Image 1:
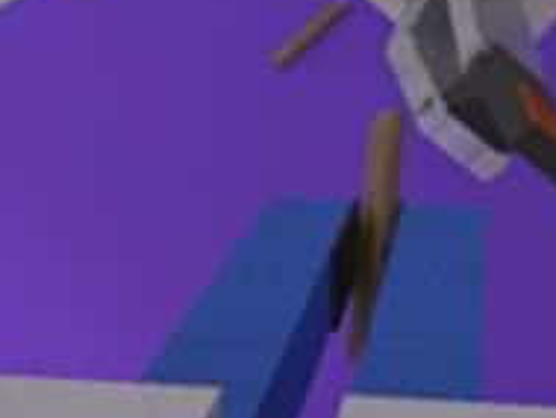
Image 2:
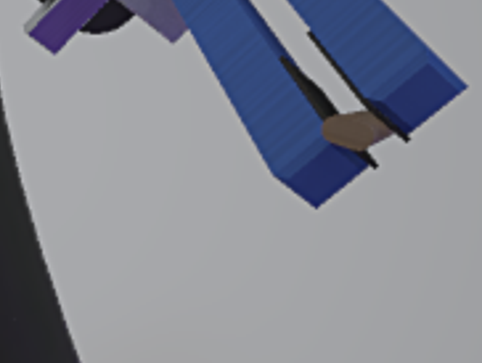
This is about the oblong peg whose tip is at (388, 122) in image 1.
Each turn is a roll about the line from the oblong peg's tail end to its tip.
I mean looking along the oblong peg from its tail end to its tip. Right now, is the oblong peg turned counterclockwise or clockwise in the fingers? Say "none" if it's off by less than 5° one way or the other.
clockwise

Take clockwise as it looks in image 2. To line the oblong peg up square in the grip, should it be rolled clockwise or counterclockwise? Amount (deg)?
clockwise, 30.0°
